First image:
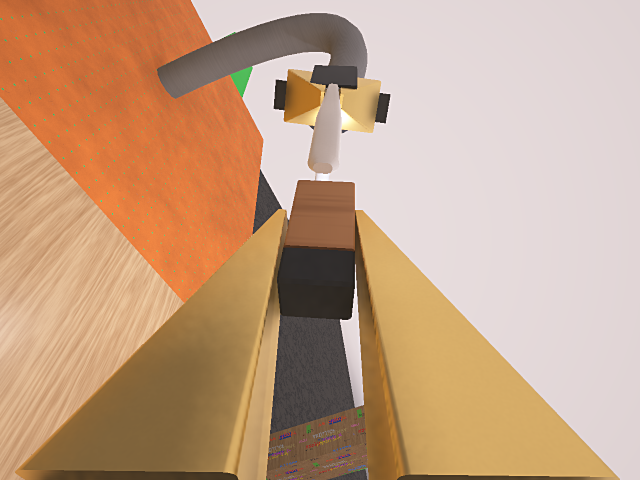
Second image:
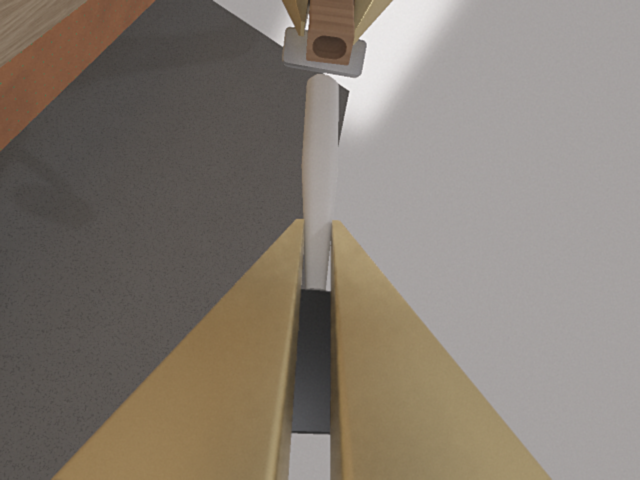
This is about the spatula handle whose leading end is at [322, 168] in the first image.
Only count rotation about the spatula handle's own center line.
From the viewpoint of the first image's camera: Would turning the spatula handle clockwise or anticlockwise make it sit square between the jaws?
Clockwise

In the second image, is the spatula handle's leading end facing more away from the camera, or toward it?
Away

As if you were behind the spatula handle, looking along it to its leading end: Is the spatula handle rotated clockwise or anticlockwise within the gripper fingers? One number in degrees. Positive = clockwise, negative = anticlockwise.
5
